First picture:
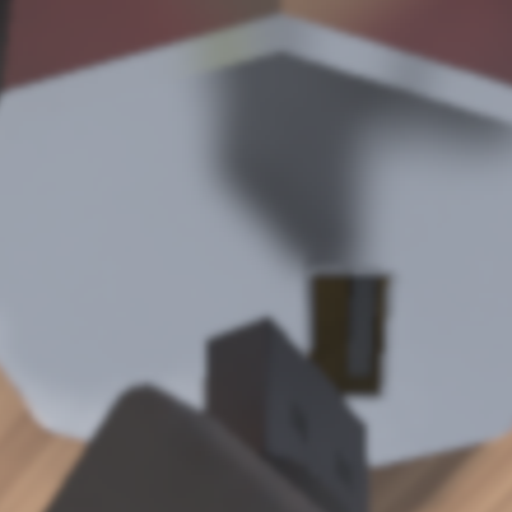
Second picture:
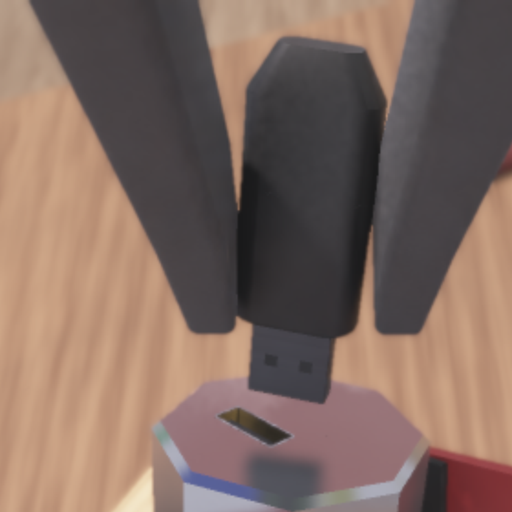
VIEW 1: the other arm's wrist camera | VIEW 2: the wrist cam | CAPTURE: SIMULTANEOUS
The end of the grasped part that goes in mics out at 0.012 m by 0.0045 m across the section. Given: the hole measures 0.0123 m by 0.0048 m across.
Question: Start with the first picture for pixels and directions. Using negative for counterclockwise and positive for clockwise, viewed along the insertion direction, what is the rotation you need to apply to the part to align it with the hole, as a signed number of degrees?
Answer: +31°
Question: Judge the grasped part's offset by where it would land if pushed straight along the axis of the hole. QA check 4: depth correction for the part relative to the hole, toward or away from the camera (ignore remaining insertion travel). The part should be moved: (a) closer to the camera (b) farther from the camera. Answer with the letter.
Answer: b
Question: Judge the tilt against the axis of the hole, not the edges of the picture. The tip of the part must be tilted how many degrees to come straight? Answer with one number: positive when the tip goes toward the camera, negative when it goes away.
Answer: +2°
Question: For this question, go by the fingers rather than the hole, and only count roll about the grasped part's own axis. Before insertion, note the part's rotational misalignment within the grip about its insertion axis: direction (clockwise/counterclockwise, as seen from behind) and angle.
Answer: Clockwise, 14°
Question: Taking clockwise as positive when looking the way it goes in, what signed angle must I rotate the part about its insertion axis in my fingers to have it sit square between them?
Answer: -14°
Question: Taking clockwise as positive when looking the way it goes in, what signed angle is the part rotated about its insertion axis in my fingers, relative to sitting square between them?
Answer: 14°
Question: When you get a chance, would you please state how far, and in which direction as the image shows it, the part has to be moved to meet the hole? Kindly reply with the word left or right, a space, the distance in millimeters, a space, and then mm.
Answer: right 3.5 mm
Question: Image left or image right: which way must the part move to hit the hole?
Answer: Image right
